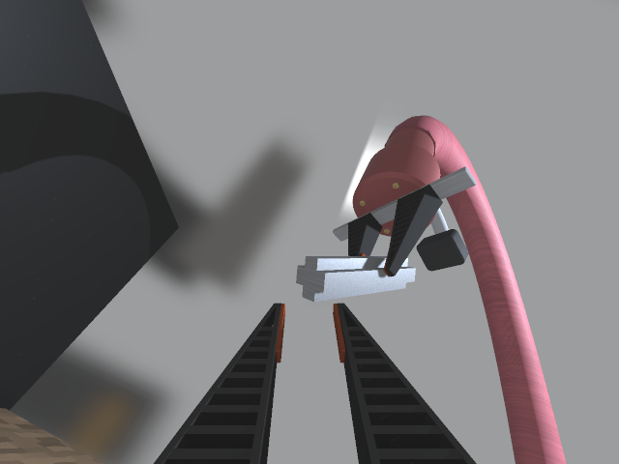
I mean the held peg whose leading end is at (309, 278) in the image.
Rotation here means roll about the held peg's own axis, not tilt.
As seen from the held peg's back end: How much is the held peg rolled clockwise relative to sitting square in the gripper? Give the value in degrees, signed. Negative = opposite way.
-22.7

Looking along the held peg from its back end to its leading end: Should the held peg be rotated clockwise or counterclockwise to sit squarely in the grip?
clockwise
